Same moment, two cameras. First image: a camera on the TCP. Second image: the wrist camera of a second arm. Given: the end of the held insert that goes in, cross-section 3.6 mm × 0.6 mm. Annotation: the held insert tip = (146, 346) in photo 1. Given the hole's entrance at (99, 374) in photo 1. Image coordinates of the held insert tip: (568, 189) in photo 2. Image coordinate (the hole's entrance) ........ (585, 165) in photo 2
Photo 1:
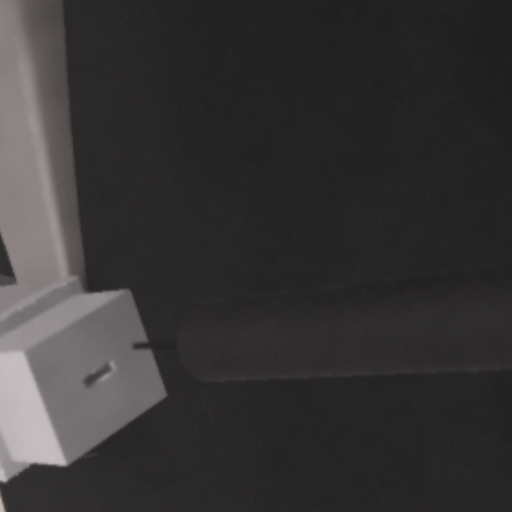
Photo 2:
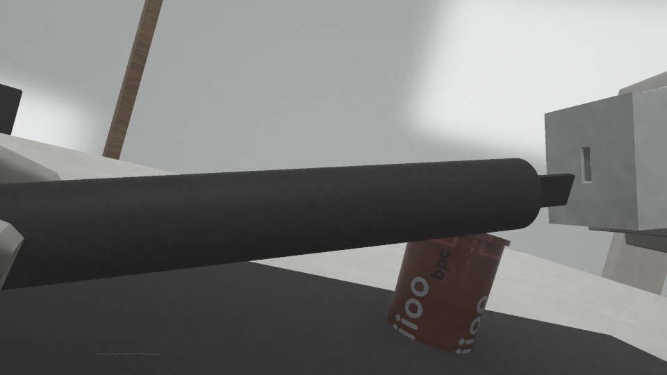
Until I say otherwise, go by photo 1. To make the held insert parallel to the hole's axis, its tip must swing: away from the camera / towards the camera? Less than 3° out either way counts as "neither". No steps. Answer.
neither
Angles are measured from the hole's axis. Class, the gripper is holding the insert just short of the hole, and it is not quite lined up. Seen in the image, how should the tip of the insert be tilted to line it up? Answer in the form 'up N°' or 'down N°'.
up 2°
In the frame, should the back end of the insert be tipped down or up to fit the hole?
down
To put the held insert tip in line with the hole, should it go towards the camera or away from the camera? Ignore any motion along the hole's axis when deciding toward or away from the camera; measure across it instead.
towards
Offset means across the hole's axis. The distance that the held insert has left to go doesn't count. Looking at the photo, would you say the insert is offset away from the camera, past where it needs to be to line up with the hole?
Yes
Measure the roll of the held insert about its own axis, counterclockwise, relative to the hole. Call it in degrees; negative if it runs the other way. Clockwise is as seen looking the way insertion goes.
-23
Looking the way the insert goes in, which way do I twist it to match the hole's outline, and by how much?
Counterclockwise, 23°
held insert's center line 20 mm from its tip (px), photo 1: (330, 330)
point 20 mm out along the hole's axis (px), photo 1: (267, 372)
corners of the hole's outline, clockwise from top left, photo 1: (84, 379), (111, 362), (114, 370), (87, 387)
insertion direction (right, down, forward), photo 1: [-0.62, 0.03, 0.78]
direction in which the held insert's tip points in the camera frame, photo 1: [-0.64, 0.06, 0.77]
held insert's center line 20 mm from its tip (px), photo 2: (407, 202)
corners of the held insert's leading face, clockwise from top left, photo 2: (570, 173), (575, 174), (566, 205), (561, 202)
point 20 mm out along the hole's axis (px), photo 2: (436, 168)
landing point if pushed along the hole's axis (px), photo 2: (599, 187)
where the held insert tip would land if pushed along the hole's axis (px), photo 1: (112, 347)
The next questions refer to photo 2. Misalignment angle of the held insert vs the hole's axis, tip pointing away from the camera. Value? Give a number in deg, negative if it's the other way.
1
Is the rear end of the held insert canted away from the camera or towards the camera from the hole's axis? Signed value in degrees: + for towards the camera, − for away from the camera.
1
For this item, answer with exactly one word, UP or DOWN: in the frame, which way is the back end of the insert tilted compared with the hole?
DOWN
